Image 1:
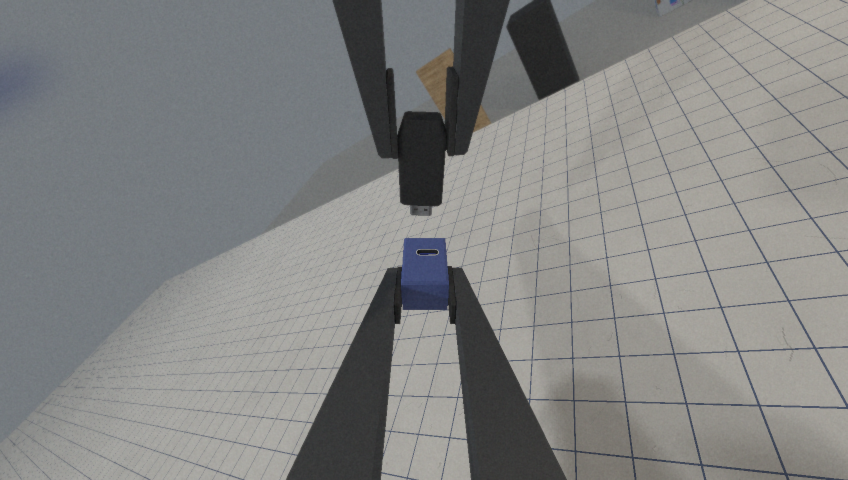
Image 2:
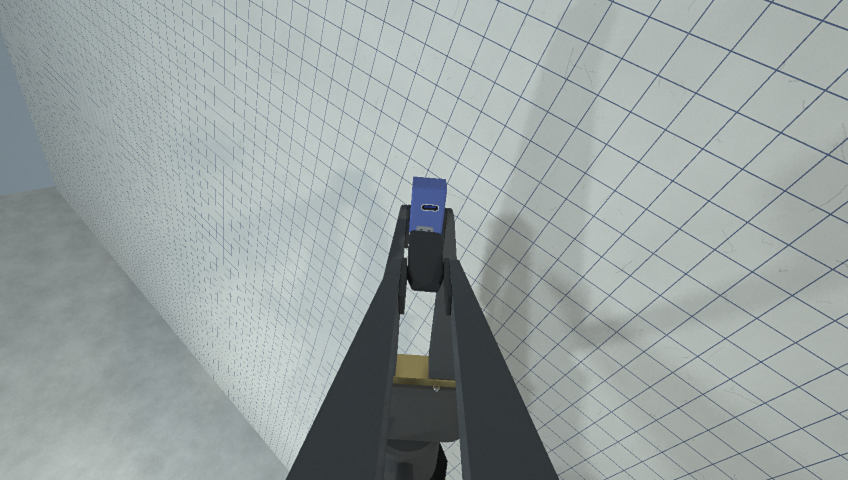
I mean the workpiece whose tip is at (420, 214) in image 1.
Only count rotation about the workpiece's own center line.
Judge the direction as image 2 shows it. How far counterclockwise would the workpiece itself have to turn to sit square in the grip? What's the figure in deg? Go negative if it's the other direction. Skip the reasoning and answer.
7

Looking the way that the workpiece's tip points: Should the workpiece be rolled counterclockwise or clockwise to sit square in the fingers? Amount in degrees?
counterclockwise, 7°
